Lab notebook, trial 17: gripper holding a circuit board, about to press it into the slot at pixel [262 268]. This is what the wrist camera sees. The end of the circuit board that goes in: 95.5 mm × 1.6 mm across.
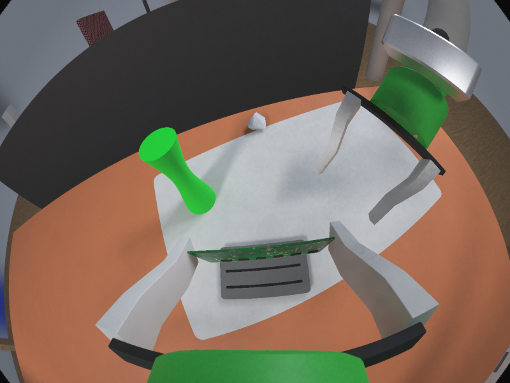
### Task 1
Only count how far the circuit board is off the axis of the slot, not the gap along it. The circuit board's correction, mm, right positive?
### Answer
-8.1 mm
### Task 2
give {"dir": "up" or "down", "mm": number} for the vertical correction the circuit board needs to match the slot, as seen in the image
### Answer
{"dir": "down", "mm": 2.1}
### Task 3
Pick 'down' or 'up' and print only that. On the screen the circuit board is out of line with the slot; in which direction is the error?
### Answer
up
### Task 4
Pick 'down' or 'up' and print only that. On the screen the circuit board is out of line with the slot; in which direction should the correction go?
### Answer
down
